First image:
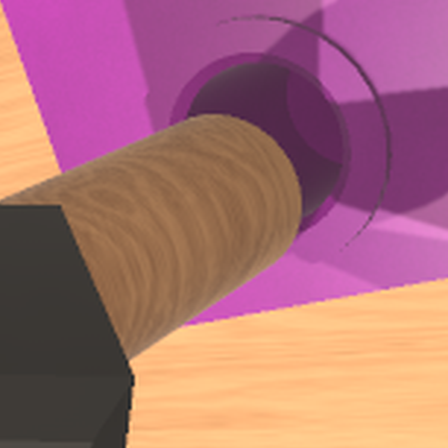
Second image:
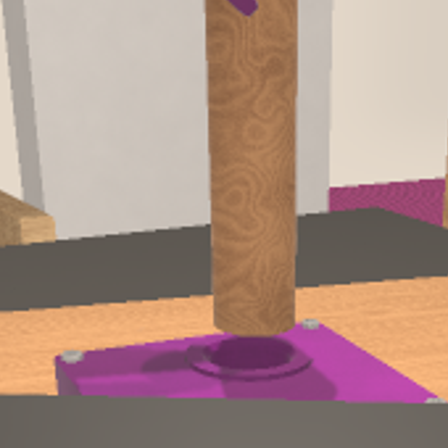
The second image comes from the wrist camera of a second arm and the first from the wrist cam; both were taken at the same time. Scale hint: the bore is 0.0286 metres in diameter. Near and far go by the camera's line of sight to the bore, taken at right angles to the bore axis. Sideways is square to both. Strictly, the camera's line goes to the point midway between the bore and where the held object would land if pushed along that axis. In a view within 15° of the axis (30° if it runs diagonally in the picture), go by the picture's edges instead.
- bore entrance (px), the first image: [254, 147]
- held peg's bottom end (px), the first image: [219, 196]
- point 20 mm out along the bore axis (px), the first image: [199, 175]
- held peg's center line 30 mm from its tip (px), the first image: [127, 246]
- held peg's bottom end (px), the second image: [254, 323]
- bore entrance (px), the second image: [249, 352]
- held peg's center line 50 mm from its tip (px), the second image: [253, 178]
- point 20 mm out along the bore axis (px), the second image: [248, 297]
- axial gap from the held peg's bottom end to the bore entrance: 8.6 mm
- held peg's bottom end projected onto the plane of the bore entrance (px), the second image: [254, 346]
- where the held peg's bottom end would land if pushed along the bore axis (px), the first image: [242, 184]
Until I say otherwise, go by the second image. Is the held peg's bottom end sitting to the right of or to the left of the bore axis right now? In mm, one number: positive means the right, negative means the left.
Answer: 1.9
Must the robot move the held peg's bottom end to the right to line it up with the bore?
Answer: no
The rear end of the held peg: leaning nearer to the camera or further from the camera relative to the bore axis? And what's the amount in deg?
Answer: 0°
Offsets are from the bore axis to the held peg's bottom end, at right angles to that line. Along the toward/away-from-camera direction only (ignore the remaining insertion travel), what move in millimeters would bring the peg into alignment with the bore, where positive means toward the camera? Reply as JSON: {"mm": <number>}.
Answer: {"mm": 6.9}
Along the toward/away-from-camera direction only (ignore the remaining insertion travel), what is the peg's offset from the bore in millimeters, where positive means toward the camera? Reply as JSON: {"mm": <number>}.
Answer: {"mm": -6.9}
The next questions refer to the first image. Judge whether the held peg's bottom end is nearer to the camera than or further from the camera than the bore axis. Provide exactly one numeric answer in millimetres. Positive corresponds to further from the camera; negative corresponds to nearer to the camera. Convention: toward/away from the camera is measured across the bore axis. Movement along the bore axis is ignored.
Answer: 5.5
